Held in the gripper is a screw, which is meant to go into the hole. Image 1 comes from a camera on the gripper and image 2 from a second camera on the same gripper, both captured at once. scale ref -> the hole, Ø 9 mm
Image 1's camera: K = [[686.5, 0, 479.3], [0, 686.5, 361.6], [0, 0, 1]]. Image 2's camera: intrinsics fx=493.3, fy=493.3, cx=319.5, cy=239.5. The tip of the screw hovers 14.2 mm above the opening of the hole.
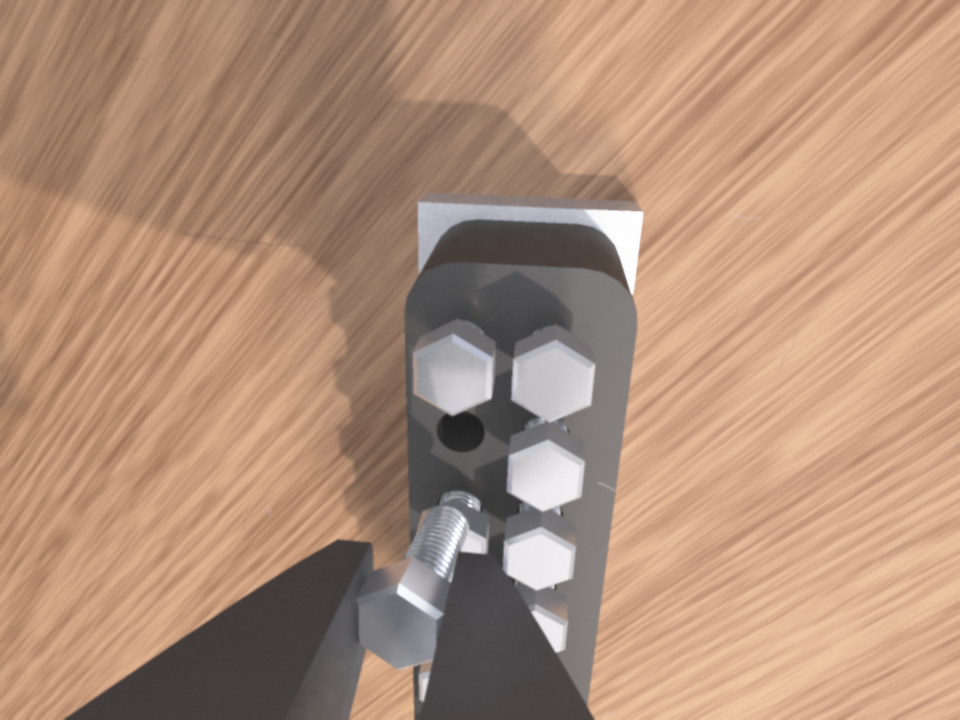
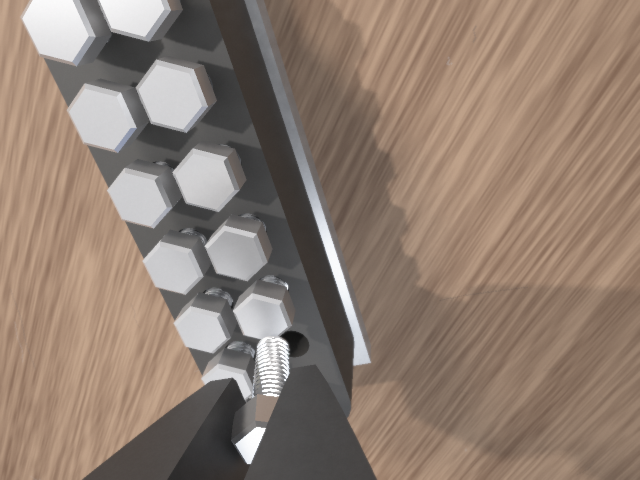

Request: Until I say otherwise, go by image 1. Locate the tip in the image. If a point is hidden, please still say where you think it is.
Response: [447, 525]
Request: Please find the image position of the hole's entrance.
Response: [460, 431]
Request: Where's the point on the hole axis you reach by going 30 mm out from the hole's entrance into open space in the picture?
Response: [435, 537]
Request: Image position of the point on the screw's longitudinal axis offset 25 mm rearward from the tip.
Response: [402, 619]
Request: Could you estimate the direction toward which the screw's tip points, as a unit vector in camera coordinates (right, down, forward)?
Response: [0.20, -0.30, 0.93]
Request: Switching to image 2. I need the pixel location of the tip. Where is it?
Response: [273, 347]
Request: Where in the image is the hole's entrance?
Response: [292, 344]
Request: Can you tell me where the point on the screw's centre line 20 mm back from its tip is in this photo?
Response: [269, 415]
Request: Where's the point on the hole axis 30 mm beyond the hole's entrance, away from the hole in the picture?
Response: [273, 430]
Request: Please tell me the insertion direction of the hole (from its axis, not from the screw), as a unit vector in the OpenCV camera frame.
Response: [0.09, -0.44, 0.89]
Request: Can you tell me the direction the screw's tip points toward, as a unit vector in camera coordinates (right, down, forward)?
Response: [-0.05, -0.51, 0.86]
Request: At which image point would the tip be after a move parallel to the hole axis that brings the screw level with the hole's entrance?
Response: [282, 313]
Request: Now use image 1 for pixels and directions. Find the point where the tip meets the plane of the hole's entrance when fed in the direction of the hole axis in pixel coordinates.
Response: [457, 477]
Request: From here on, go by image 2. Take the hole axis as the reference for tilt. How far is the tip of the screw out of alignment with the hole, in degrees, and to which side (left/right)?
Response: 9 degrees, left
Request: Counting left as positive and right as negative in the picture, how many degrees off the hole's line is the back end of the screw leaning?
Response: -9°
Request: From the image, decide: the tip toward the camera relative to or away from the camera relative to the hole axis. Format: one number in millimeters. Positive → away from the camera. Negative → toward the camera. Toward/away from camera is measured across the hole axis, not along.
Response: -9.1
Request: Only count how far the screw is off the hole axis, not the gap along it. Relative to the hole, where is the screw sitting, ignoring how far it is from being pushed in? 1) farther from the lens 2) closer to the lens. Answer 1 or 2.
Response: 2
